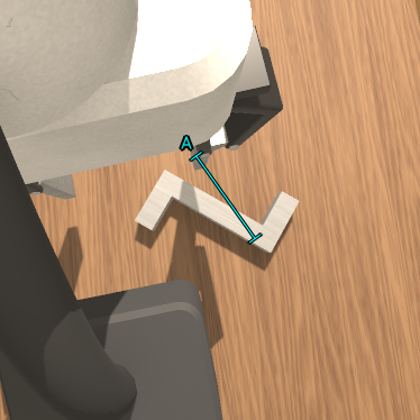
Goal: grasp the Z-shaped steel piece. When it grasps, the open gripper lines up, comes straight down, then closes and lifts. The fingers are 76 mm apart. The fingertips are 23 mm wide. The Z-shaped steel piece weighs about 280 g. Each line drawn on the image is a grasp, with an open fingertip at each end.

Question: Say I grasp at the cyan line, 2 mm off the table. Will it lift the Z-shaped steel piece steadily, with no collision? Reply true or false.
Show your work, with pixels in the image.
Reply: Open fingertips: (196, 156) and (254, 238)
Way in: a finger hits the Z-shaped steel piece at (277, 236).
Answer: false
